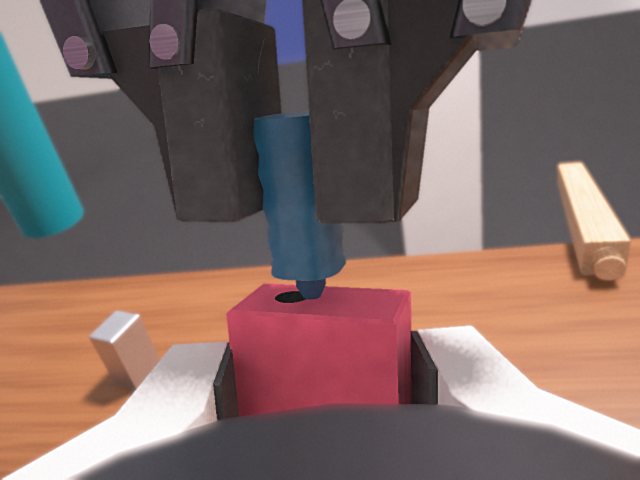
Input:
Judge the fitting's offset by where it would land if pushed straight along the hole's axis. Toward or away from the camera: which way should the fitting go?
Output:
Away from the camera
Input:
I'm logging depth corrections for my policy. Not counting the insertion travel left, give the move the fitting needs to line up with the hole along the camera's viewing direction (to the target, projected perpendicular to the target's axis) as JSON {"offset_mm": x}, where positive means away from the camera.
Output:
{"offset_mm": 1.1}
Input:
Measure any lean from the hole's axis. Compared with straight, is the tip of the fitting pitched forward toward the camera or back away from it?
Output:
The tip is pitched back away from the camera.
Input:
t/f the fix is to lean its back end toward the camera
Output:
false
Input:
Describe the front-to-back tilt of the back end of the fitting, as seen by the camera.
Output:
Leaning toward the camera
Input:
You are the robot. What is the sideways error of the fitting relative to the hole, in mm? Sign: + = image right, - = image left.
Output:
+3.5 mm
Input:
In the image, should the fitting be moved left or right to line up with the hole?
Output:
Left
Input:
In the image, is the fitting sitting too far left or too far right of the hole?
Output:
Right
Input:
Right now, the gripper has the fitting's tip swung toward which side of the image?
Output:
Right
